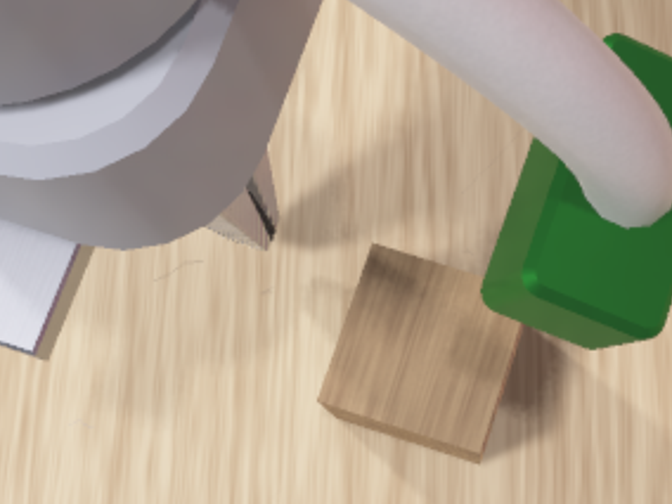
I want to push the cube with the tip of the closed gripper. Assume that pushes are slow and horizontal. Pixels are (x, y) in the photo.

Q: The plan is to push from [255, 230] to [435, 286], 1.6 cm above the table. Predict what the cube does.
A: It slides, and turns clockwise by about 30° (seen from above).
